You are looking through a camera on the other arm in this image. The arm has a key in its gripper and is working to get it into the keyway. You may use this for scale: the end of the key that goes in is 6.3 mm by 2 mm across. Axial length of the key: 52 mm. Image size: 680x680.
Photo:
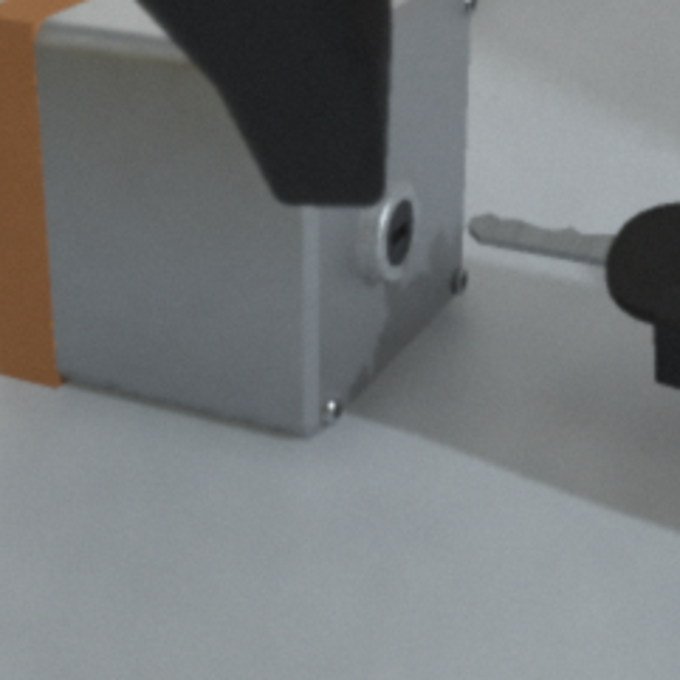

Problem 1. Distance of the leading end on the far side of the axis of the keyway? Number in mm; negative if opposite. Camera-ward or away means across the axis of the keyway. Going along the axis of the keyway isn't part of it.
-2

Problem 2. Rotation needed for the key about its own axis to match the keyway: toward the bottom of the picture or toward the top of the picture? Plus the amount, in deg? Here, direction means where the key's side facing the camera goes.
Hard to tell from this view: probably between 52.0 deg up and 16.0 deg up. I'd look again from closer, or from another side.

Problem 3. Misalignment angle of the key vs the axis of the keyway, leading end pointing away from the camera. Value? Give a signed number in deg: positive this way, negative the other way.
0.0

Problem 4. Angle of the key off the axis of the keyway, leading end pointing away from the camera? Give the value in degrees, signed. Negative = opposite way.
0.0

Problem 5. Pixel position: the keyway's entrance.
(400, 233)

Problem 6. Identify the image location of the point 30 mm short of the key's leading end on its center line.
(639, 255)

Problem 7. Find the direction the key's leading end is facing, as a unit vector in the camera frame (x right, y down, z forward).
[-0.90, -0.16, 0.39]

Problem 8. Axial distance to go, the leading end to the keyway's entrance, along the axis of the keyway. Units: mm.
13 mm

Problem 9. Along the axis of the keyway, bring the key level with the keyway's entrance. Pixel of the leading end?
(399, 212)

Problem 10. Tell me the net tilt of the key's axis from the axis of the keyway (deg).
0.0 deg
